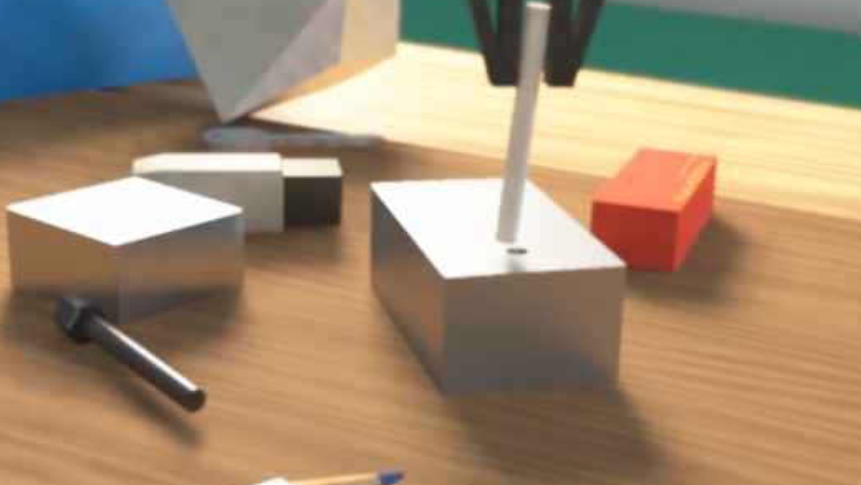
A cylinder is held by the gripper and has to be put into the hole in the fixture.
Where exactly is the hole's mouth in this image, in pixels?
(517, 251)

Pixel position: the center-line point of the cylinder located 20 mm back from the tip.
(520, 135)

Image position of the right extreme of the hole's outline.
(529, 251)

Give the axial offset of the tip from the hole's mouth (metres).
0.002

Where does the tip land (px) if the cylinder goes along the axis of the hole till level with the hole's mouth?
(505, 253)

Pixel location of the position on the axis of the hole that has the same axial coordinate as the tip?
(517, 239)

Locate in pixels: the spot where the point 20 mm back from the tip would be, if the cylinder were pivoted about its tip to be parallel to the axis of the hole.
(510, 135)

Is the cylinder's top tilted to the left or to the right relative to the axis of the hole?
right

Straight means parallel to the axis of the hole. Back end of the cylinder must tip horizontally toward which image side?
Left

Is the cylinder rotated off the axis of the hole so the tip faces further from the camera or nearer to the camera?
nearer

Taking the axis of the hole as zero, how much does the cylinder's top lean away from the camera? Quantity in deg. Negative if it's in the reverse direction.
2
